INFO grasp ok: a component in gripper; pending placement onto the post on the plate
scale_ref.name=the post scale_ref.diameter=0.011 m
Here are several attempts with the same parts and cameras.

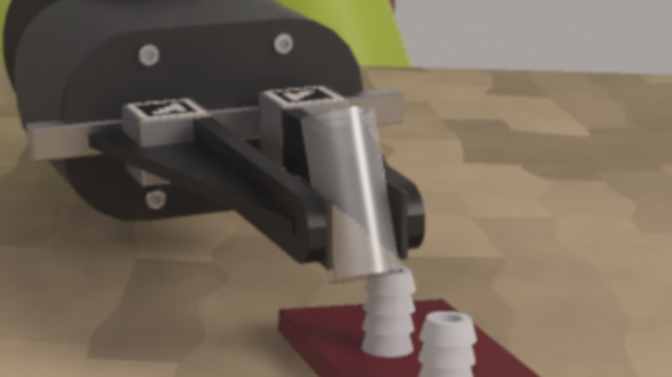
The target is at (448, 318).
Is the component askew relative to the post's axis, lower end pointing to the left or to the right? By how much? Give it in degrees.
11.4° right
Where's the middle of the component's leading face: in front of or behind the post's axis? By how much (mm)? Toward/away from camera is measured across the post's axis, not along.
13.0 mm behind

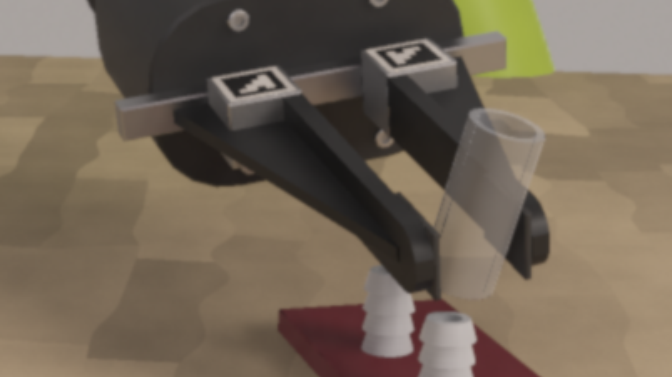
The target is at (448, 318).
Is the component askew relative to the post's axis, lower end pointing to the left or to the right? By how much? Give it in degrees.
13.9° left
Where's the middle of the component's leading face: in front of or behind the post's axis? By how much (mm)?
1.0 mm behind

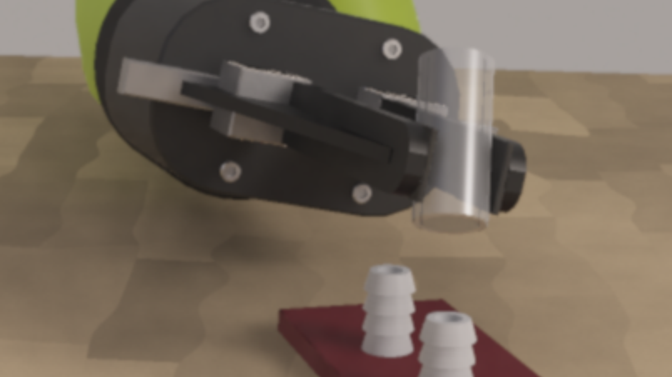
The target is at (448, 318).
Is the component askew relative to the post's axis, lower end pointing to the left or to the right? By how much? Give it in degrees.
0.4° right
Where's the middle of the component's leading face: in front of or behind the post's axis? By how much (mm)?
2.0 mm behind

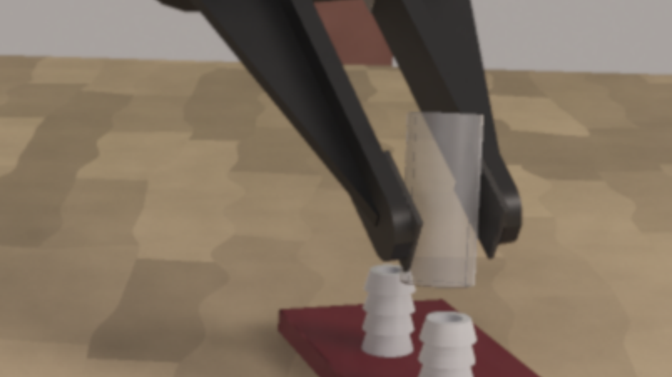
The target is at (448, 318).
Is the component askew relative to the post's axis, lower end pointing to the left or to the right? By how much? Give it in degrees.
0.2° left
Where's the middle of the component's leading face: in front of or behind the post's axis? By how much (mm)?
5.6 mm behind

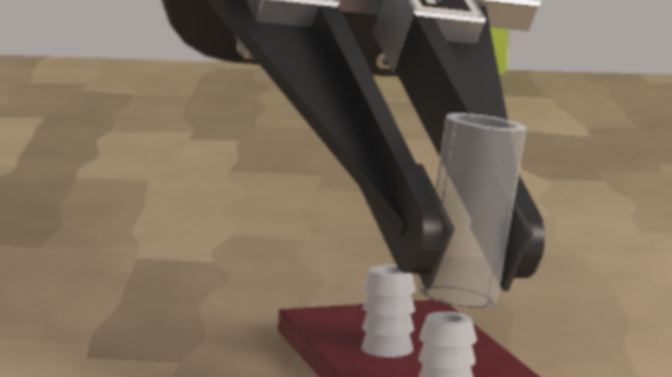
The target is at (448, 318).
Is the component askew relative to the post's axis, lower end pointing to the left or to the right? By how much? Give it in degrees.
6.3° left
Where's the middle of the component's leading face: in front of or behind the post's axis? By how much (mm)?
9.5 mm in front

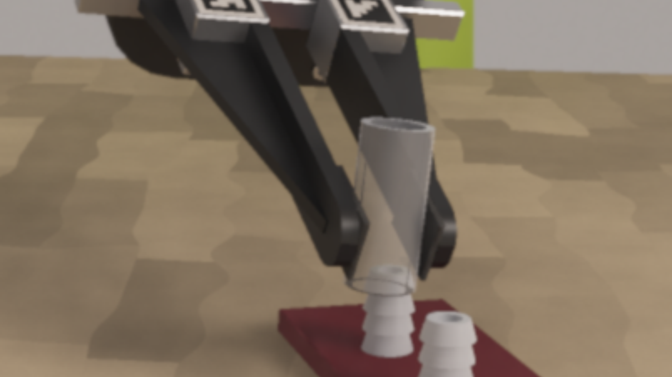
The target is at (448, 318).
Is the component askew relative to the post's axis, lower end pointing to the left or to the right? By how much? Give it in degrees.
4.5° left
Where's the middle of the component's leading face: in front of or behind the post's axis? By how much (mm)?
15.9 mm behind

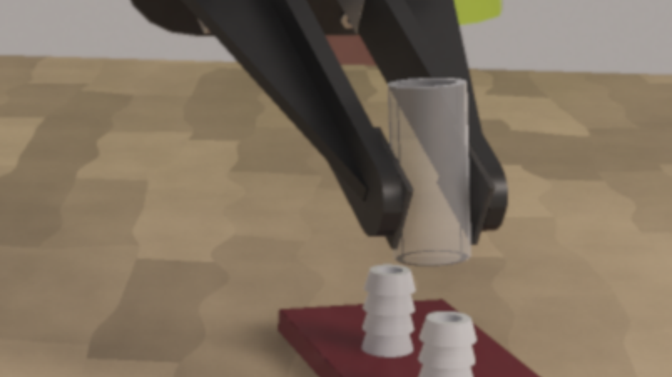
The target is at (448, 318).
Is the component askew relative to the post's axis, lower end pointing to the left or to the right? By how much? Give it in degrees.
4.2° right
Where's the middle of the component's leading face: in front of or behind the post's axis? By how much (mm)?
2.5 mm in front
